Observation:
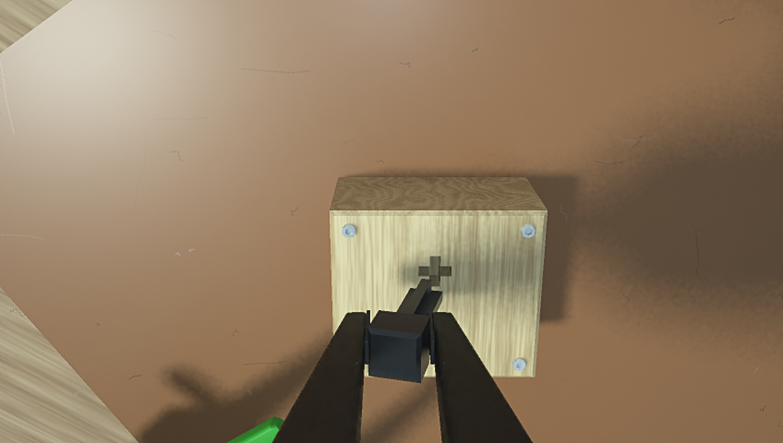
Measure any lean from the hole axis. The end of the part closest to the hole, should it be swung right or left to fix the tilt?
It should be swung left.

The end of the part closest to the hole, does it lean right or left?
It leans right.

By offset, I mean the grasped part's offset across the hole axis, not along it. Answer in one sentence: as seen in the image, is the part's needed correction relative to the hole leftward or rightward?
Its needed correction is rightward.

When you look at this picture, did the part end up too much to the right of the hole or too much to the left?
left

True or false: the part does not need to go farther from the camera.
True

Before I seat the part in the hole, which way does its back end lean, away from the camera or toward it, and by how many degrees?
Toward the camera, by 2 degrees.
